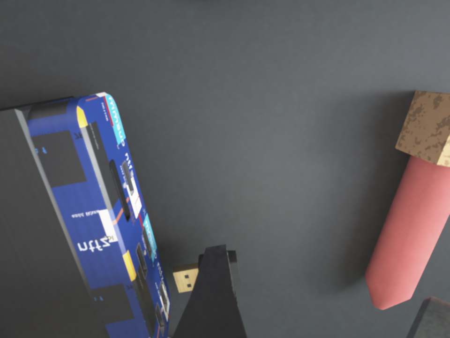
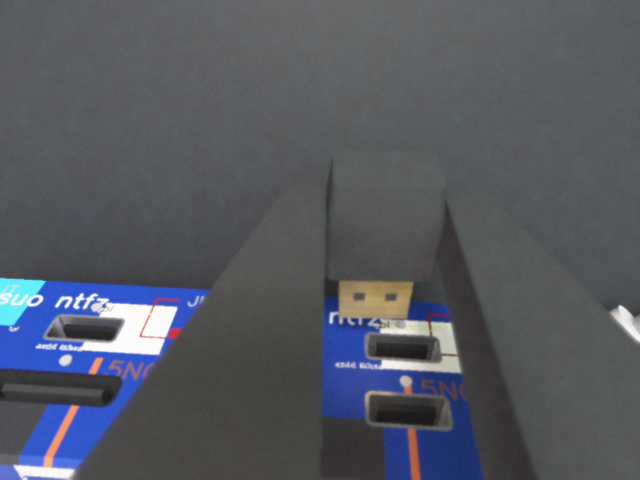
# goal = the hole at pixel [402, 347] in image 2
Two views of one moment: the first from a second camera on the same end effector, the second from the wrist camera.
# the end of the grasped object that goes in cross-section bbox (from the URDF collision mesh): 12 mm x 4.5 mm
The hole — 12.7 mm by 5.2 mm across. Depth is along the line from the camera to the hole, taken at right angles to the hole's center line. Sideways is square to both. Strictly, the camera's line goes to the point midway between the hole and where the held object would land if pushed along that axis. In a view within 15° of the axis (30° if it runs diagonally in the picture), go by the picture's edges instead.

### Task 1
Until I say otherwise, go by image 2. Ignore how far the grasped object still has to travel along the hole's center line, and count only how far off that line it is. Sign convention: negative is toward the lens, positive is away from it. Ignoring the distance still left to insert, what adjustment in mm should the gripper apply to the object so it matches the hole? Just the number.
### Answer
-1
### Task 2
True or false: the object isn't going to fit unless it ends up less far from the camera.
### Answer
True
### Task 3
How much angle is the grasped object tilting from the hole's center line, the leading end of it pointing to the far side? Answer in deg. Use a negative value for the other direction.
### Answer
3
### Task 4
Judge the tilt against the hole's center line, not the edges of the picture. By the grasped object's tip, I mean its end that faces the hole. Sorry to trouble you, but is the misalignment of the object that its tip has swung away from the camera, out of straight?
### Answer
Yes
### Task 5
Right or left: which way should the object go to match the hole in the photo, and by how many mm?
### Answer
Right, 6 mm
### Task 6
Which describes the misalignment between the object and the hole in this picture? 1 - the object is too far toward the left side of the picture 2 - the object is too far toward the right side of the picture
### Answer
1
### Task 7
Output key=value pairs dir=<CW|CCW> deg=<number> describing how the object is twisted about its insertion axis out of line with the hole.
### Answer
dir=CCW deg=2
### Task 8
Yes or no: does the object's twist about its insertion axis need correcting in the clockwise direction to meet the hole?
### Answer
Yes
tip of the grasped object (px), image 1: (176, 279)
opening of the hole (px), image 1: (163, 296)
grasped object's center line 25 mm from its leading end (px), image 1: (229, 270)
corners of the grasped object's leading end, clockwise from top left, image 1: (173, 266), (179, 286), (178, 293), (172, 273)
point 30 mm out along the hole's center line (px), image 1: (226, 284)
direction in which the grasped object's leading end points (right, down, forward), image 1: [-0.98, 0.18, 0.01]
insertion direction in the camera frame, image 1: [-0.98, 0.18, -0.03]
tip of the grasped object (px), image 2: (371, 309)
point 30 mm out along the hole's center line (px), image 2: (427, 214)
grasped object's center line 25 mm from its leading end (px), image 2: (384, 195)
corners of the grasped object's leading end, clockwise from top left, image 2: (338, 299), (404, 300), (406, 319), (338, 318)
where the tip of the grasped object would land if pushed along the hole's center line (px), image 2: (368, 336)
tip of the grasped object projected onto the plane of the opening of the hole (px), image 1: (160, 282)
